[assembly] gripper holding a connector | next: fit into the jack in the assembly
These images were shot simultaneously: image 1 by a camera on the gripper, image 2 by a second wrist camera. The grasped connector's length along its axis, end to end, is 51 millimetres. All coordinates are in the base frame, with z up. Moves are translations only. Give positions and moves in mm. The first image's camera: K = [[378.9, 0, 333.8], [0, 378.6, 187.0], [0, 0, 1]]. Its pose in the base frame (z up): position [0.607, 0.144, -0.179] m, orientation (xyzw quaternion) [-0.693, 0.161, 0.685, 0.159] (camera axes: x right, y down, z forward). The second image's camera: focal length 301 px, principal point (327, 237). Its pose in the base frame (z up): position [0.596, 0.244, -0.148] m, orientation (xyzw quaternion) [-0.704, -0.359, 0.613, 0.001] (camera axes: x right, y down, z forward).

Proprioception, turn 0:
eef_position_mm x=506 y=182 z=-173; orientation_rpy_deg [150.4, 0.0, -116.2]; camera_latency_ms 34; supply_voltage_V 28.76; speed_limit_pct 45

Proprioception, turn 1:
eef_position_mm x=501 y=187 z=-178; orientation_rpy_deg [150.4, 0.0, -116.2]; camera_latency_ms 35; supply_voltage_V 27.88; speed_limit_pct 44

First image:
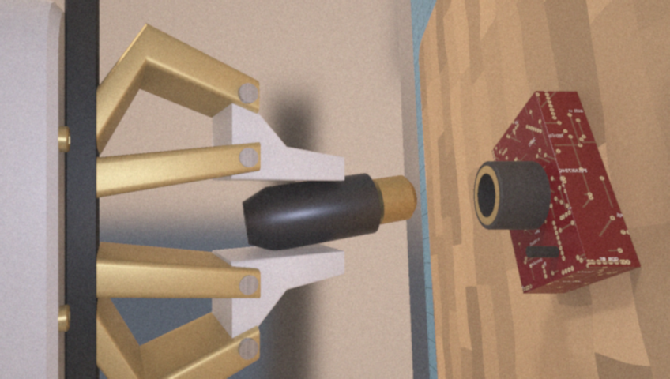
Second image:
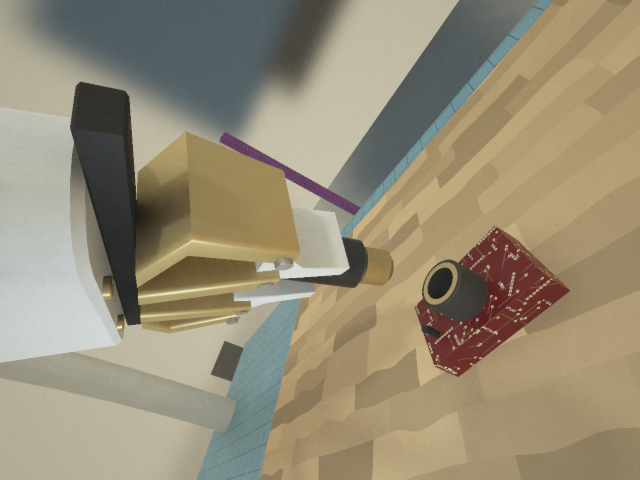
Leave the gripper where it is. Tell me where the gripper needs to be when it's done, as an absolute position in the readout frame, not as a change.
x=501 y=187 z=-178
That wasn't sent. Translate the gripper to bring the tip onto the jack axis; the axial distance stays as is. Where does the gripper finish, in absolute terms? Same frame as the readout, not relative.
x=496 y=190 z=-178
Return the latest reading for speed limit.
44%
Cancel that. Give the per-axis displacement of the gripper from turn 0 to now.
x=-5 y=5 z=-5
